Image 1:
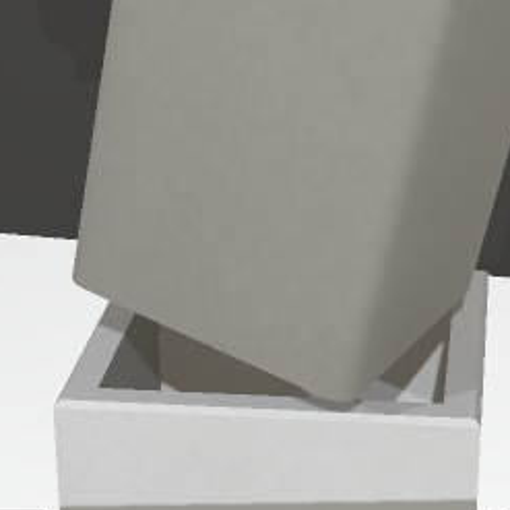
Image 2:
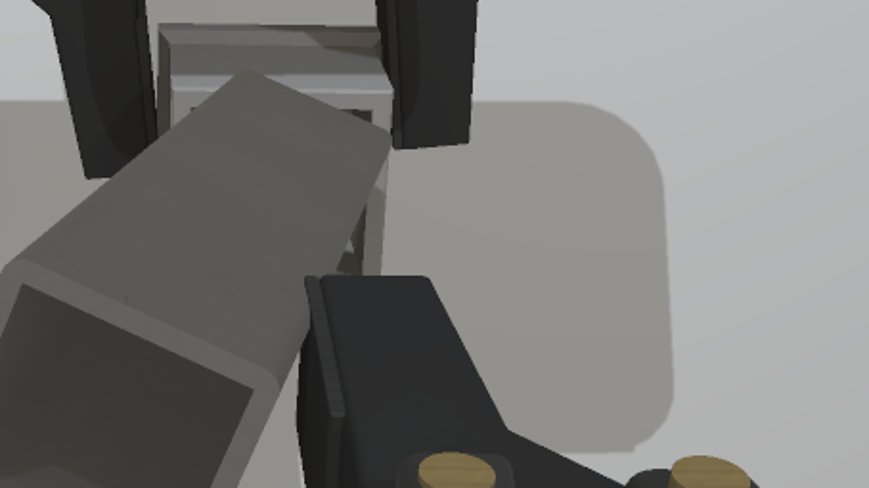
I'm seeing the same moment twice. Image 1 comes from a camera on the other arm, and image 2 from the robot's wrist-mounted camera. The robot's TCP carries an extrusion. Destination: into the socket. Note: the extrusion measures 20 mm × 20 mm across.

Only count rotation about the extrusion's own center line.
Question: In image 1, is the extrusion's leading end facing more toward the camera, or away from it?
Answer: away
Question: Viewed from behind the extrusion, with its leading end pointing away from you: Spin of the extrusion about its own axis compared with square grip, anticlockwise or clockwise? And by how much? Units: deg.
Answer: 21 degrees clockwise
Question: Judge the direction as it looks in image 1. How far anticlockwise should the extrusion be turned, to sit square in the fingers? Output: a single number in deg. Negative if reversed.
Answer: 21
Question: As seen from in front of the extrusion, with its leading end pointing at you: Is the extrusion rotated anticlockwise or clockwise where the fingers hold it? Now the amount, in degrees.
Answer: 21 degrees anticlockwise
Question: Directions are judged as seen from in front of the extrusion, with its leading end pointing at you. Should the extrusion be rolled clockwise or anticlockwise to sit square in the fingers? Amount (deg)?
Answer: 21 degrees clockwise
